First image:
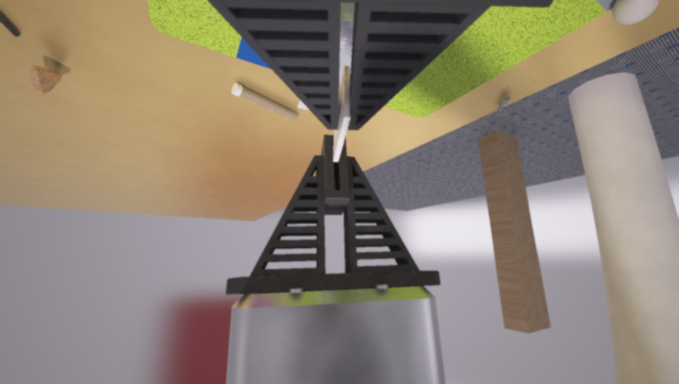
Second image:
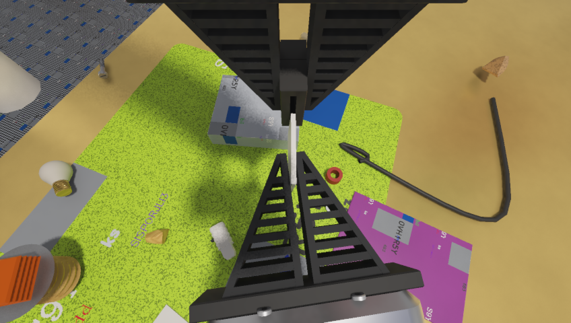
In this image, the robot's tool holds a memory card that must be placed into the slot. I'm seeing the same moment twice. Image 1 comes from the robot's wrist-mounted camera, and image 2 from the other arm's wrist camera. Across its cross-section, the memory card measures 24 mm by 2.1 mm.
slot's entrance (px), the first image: x=336, y=165
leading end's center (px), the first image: x=336, y=139
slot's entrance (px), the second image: x=292, y=111
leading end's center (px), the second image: x=291, y=124
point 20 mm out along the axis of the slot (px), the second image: x=293, y=154
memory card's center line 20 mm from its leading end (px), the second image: x=291, y=163
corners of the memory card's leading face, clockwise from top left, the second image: x=291, y=113, x=295, y=113, x=291, y=134, x=287, y=133
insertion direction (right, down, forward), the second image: [0.00, -0.96, 0.29]
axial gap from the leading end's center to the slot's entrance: 0.1 mm
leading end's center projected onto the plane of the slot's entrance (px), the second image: x=291, y=124
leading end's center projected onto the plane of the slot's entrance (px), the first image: x=336, y=139
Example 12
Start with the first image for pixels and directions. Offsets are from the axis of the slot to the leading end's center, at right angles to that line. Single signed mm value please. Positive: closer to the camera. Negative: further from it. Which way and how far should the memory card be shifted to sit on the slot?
13.2
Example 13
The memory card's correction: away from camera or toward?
Toward the camera.
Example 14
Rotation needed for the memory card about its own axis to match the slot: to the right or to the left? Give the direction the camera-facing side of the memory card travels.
right
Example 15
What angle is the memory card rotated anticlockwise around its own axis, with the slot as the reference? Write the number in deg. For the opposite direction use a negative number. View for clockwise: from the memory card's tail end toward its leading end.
-3
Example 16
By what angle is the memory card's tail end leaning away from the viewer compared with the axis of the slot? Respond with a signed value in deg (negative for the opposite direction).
0
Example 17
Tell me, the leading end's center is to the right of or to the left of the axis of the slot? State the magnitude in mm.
3.0 mm left
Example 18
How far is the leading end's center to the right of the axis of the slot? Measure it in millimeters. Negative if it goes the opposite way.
-3.0
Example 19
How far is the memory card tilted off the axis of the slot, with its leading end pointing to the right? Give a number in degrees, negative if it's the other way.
0
